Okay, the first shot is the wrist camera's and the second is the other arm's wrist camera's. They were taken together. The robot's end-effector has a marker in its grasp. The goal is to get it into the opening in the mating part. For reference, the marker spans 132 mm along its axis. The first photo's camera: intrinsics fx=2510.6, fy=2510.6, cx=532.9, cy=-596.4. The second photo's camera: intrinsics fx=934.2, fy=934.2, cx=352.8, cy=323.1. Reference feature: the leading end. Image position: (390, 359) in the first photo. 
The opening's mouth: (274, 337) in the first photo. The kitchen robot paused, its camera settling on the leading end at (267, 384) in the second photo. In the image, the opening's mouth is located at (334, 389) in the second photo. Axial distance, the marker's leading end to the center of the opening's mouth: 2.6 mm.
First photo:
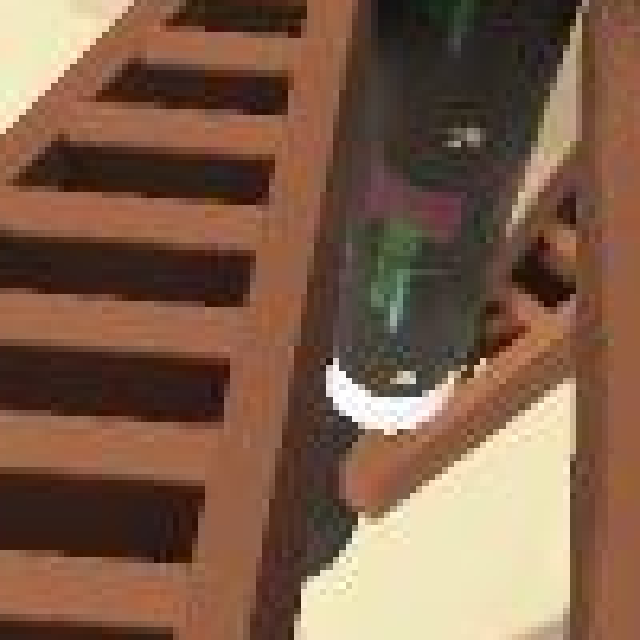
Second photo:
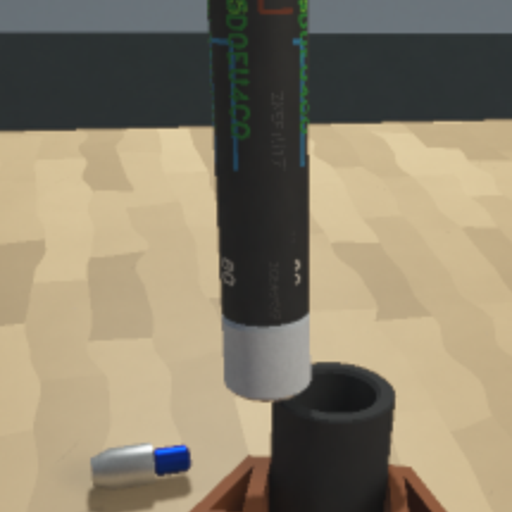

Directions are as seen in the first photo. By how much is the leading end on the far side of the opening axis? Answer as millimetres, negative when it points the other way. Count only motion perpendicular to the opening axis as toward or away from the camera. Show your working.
The first photo: leading end at (390, 359), opening at (274, 337)
The second photo: leading end at (267, 384), opening at (334, 389)
Let g be the gap along the axis, d the offset away from the first photo's camera, and s the offset to the right in the first photo
s ≈ 11.6 mm
In the first photo it looks -2.4 mm out along the axis: 0.31 g + 0.95 d - 0.07 s = -2.4
In the second photo it looks 0.0 mm out along the axis: 0.87 g - 0.39 d - 0.29 s = 0.0
Solving: g = 2.7 mm, d = -2.6 mm
Answer: -2.6
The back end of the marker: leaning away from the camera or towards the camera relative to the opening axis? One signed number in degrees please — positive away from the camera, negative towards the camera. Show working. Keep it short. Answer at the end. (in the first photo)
Leading end at (390, 359)
50 mm back along its center line: (427, 203)
If it were straight, that would be at (412, 164)
The difference has a component of 37.7 px towards the camera
At about 11.77 px/mm, that's 37.7 / 11.77 = 3.2 mm
Its back end leans asin(3.2 / 50) = 4° that way, so its leading end points away from the camera
Answer: -4
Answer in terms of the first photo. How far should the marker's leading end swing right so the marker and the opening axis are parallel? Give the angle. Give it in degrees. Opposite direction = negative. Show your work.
Leading end at (390, 359)
50 mm back along its center line: (427, 203)
If it were straight, that would be at (412, 164)
The difference has a component of 15.7 px right
At about 12.06 px/mm, that's 15.7 / 12.06 = 1.3 mm
Its back end leans asin(1.3 / 50) = 1° that way, so its leading end points left
Answer: 1
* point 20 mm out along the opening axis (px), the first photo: (275, 266)
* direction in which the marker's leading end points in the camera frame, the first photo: [-0.11, 0.57, 0.82]
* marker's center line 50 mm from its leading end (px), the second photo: (259, 69)
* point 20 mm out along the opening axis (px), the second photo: (342, 279)
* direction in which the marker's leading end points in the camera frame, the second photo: [-0.01, 0.92, 0.39]
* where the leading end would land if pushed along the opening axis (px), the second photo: (267, 399)
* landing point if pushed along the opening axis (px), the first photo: (390, 367)
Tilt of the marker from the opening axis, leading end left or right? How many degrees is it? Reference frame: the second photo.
right, 3°
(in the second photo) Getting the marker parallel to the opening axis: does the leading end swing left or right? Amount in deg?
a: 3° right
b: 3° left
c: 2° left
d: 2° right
b
